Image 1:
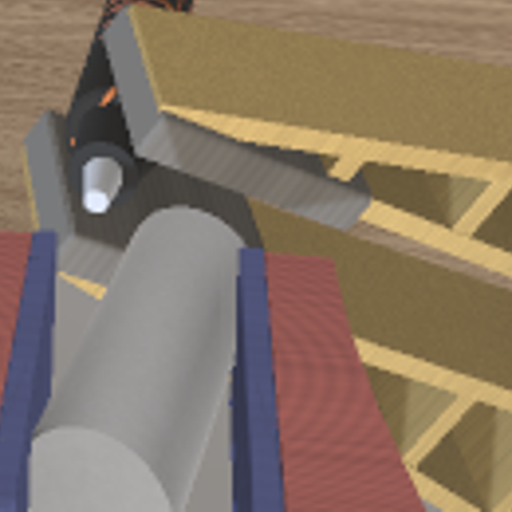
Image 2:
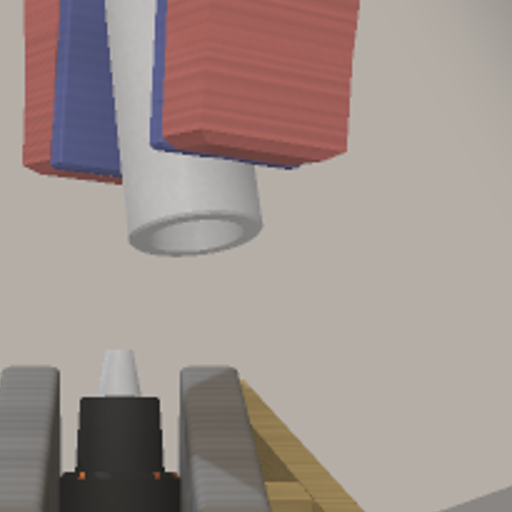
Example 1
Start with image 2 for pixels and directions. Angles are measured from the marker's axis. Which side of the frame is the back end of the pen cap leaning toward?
Left
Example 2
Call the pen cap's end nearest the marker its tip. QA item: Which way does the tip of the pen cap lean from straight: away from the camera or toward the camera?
The tip leans 8° toward the camera.
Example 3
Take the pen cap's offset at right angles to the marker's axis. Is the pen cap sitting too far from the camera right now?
No
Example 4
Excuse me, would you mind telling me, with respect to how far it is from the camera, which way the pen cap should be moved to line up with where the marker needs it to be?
Farther from the camera
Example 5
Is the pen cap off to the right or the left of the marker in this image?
The right
